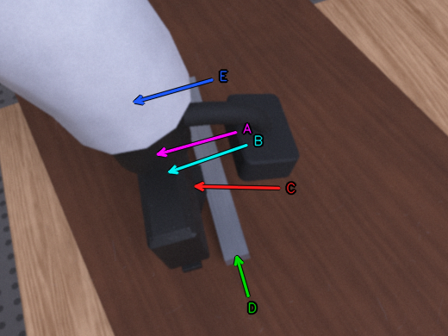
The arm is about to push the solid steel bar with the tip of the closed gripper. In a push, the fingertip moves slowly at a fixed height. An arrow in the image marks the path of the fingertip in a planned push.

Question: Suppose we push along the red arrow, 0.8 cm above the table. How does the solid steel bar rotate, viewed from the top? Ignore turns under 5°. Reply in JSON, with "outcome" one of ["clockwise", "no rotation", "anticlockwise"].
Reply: {"outcome": "clockwise"}
